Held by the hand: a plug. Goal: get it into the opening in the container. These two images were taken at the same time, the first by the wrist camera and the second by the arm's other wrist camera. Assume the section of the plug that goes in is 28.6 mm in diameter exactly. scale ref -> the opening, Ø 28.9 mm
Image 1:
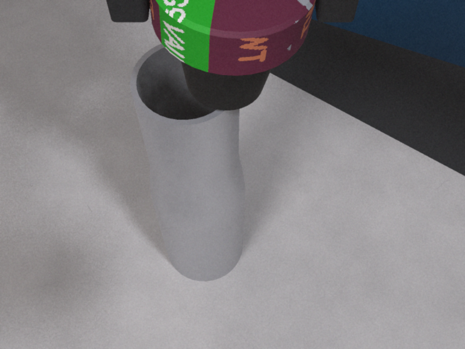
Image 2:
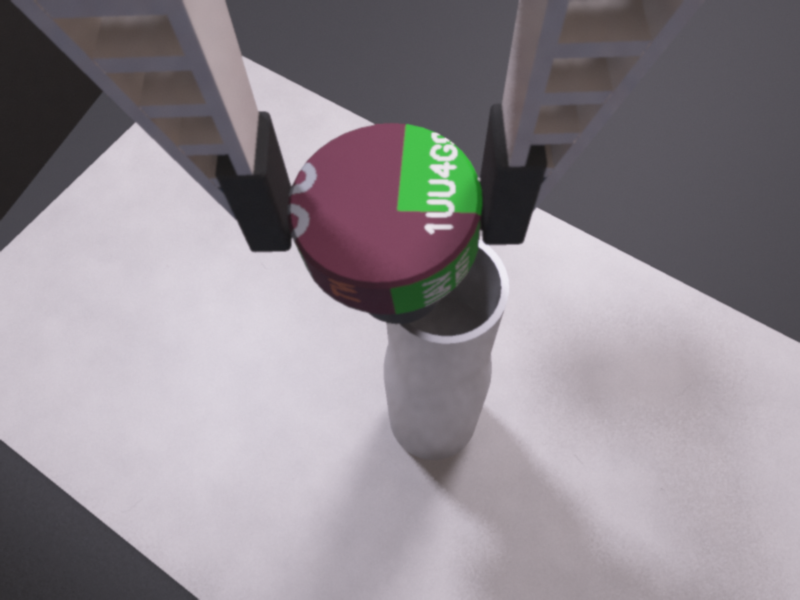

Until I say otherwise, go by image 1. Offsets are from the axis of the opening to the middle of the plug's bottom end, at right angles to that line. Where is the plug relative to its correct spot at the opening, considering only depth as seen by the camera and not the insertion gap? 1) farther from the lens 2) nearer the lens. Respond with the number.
2
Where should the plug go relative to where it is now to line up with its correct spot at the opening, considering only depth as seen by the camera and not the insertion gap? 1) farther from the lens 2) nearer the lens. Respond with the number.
1
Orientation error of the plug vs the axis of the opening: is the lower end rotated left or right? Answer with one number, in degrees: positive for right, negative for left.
-4
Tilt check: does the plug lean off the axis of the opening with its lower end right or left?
left
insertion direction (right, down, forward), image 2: [0.02, 0.43, 0.90]
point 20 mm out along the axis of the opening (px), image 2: (449, 245)
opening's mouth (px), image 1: (185, 79)
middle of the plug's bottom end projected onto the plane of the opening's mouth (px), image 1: (225, 80)
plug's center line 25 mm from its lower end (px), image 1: (230, 15)
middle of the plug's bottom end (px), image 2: (399, 283)
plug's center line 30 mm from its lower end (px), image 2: (387, 221)
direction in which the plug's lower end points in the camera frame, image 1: [-0.06, 0.49, 0.87]
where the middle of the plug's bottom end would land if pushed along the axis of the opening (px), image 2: (399, 284)
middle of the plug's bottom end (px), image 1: (225, 78)
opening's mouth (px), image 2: (445, 284)
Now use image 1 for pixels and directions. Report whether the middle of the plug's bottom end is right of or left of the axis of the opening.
right
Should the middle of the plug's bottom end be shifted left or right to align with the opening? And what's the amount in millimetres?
left, 12 mm
